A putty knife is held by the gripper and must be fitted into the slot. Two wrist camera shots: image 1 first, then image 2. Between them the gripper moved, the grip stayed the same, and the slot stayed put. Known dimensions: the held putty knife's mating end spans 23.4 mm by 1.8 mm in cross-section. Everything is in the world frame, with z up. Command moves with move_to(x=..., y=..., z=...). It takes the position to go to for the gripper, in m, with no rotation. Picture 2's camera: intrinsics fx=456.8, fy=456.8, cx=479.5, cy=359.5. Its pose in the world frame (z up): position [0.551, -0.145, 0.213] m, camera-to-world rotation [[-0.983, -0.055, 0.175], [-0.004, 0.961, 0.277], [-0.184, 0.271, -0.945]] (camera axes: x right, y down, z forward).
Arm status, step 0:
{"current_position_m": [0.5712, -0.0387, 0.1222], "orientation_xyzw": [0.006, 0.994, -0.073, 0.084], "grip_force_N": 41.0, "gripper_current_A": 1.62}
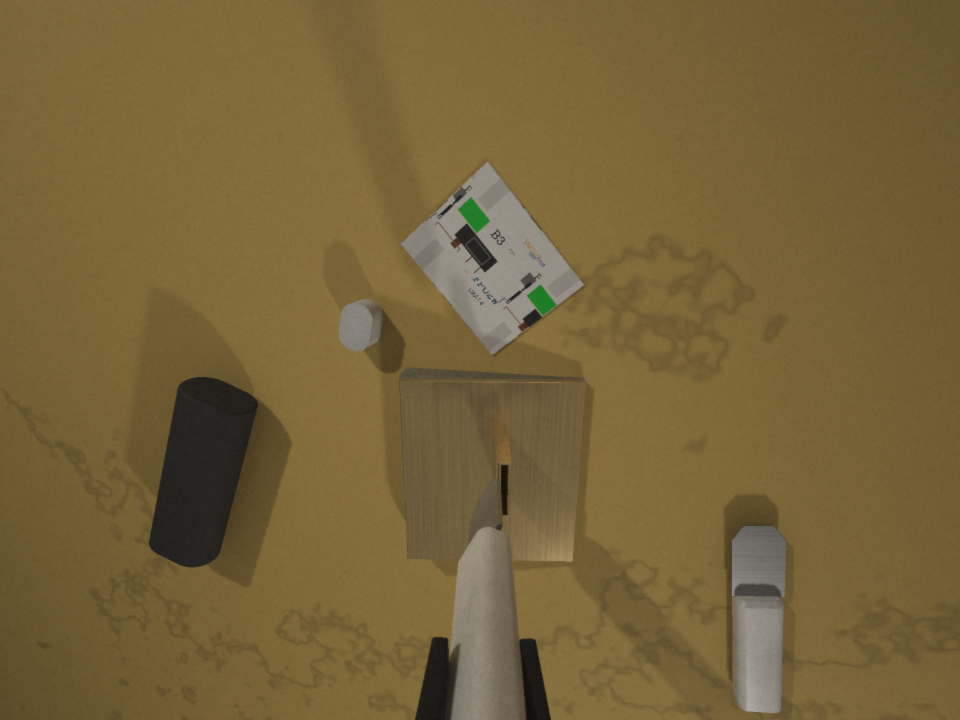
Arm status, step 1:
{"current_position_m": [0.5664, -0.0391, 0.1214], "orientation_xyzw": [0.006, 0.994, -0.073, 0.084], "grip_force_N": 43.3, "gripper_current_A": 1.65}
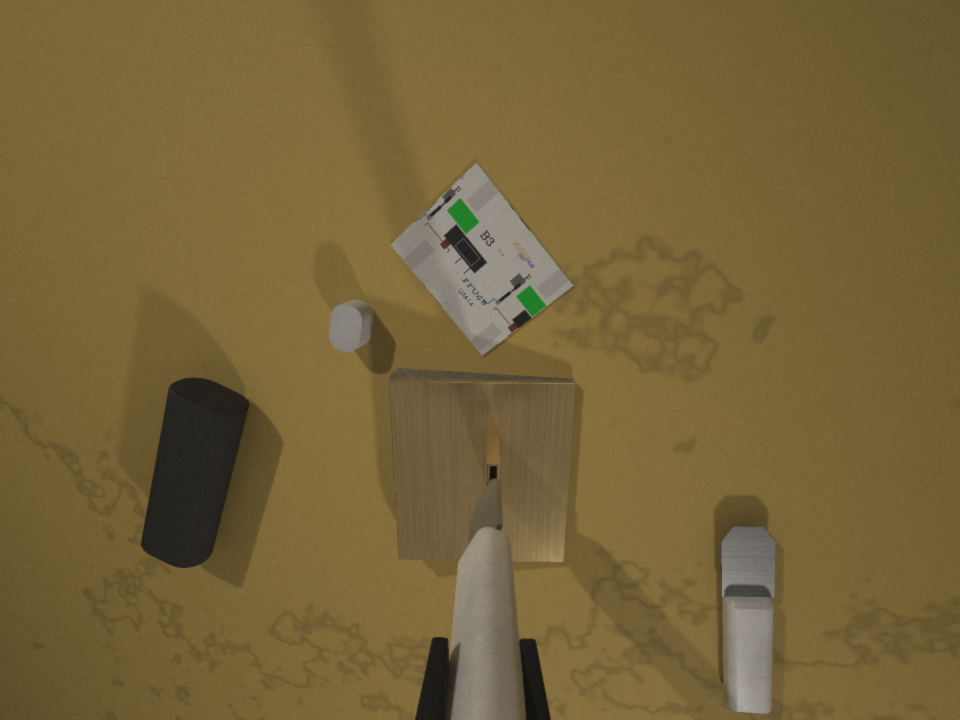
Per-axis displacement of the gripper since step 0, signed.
[-0.0048, -0.0004, -0.0008]
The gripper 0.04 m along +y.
move_to(x=0.5664, y=0.0009, z=0.1214)
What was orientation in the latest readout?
[0.006, 0.994, -0.073, 0.084]
